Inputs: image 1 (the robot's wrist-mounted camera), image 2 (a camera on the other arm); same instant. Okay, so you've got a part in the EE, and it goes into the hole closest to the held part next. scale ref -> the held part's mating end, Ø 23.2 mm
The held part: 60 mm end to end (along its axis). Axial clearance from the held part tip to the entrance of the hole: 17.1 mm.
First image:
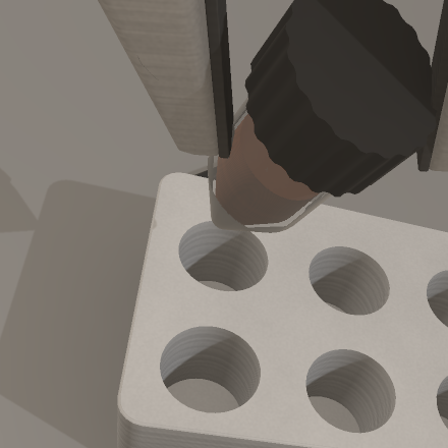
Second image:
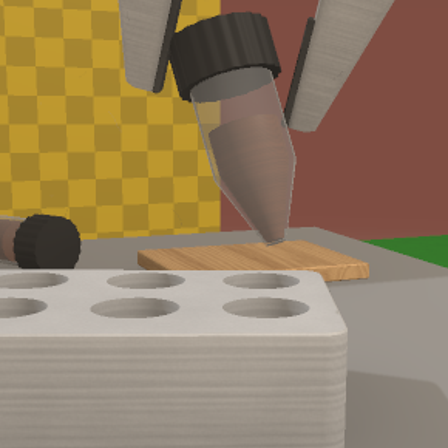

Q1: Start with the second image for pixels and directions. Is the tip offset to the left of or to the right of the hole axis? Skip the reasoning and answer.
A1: right

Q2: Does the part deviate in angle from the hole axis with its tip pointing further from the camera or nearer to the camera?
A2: nearer

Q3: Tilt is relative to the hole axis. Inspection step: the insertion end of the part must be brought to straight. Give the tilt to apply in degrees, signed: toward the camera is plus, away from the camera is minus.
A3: -16.1°

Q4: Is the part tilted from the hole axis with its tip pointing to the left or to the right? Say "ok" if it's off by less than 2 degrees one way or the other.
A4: right

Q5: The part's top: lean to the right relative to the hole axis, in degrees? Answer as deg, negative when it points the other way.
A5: -16.3

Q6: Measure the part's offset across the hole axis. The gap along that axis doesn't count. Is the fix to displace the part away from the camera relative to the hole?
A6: No

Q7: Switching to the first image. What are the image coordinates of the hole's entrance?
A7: [224, 254]

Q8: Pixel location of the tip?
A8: [222, 217]

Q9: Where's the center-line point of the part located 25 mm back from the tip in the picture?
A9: [268, 170]

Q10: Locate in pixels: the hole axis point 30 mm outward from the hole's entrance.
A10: [244, 167]

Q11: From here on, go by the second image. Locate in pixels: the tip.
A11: [276, 243]

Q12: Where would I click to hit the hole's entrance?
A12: [266, 307]

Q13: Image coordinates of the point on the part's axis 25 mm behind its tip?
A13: [251, 155]

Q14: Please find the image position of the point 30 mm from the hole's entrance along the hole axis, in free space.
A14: [267, 197]

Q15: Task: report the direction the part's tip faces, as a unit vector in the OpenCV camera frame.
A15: [0.27, 0.96, -0.06]

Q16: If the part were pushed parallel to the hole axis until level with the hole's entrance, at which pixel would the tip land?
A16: [275, 304]

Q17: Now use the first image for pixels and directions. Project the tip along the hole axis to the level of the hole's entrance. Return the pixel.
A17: [212, 263]

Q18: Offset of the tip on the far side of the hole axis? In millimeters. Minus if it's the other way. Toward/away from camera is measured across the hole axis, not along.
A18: -3.9

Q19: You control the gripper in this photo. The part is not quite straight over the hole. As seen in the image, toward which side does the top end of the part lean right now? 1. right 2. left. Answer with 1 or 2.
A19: 1
